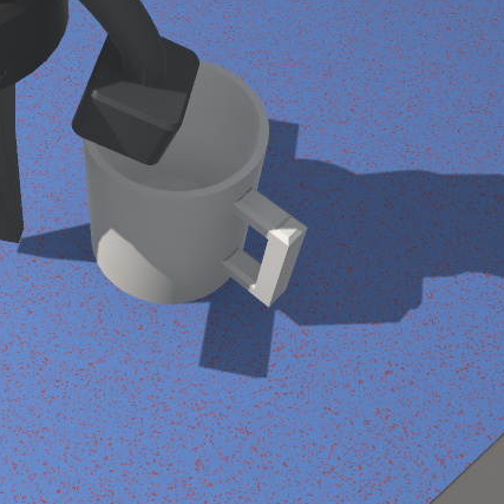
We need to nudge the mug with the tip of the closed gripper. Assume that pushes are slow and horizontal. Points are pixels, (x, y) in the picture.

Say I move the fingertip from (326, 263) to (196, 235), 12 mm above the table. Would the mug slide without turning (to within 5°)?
Yes
